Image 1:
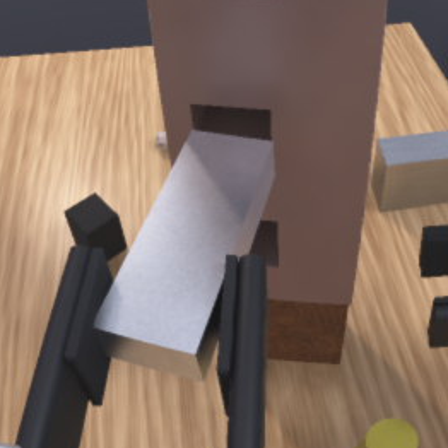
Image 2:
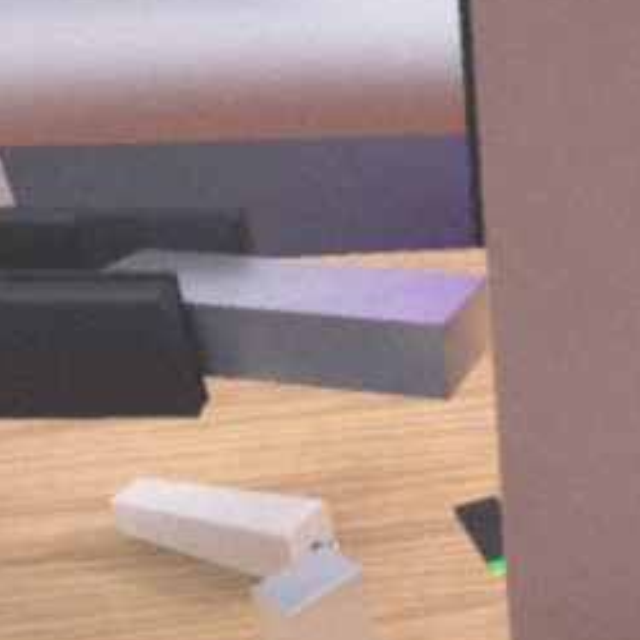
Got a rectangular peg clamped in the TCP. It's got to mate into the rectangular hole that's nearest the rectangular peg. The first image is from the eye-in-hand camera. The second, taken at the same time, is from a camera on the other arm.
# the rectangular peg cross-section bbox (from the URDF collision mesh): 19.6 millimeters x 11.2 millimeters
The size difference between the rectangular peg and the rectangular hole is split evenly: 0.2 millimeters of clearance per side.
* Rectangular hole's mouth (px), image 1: (231, 125)
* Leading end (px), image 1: (233, 153)
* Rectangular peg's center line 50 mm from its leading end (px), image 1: (158, 330)
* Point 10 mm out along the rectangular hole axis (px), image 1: (224, 152)
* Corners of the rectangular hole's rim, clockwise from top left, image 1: (189, 103), (270, 109), (271, 145), (194, 138)
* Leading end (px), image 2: (468, 335)
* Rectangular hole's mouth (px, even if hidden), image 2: (537, 329)
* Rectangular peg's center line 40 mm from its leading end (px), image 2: (210, 312)
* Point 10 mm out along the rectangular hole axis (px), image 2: (469, 326)
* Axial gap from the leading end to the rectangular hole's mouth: 0.97 cm
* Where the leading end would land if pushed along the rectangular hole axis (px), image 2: (536, 338)
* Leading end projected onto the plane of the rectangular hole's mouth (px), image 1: (240, 126)

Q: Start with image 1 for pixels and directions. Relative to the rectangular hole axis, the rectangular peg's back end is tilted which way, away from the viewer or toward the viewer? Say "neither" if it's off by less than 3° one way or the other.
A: neither

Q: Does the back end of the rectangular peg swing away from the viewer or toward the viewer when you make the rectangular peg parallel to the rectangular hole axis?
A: Toward

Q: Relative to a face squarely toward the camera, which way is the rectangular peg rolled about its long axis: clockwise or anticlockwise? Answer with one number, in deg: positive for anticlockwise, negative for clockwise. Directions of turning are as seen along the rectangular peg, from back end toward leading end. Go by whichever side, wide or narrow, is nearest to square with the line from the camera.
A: +21

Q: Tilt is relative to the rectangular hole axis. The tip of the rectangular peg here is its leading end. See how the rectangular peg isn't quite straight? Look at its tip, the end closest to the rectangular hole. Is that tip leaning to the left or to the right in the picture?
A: Right

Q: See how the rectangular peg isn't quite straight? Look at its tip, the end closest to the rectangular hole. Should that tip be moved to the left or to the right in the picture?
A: Left

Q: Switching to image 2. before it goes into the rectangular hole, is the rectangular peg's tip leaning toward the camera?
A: yes

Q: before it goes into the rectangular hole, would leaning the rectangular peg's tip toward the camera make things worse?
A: yes

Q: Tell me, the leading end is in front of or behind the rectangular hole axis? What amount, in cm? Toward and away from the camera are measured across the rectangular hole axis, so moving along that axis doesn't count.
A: In front, 0.19 cm

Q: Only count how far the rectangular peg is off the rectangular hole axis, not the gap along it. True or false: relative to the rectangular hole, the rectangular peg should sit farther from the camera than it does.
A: True
